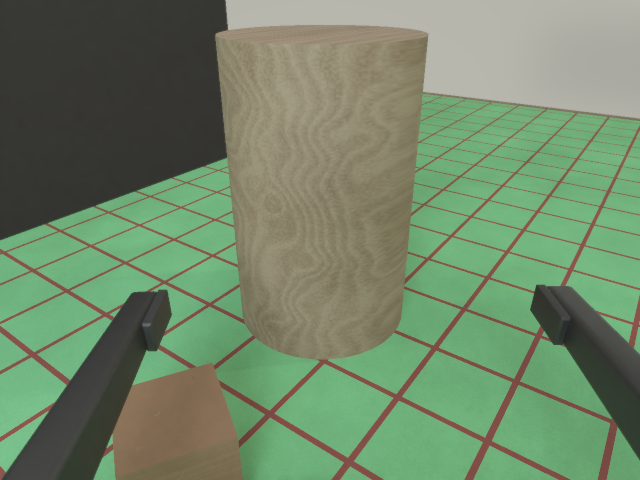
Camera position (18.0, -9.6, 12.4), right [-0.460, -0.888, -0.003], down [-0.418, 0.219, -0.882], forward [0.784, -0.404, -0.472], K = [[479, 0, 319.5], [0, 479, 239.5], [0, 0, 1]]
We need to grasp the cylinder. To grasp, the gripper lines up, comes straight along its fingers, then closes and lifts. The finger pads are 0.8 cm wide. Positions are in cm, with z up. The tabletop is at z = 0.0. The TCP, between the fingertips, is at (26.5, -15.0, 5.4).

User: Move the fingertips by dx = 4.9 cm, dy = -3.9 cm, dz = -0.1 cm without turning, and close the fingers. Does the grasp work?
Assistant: No.
